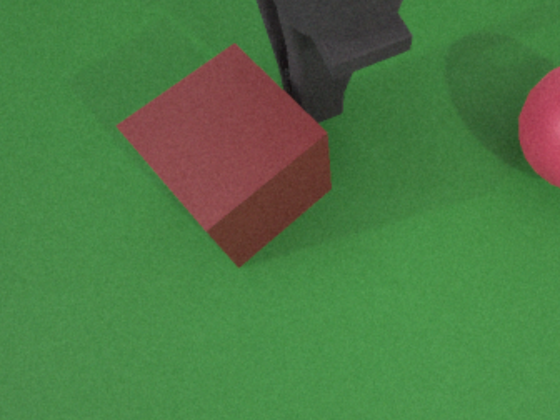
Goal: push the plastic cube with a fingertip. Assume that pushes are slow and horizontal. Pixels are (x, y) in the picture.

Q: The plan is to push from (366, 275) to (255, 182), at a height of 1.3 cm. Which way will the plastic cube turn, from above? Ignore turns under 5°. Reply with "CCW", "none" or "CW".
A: none
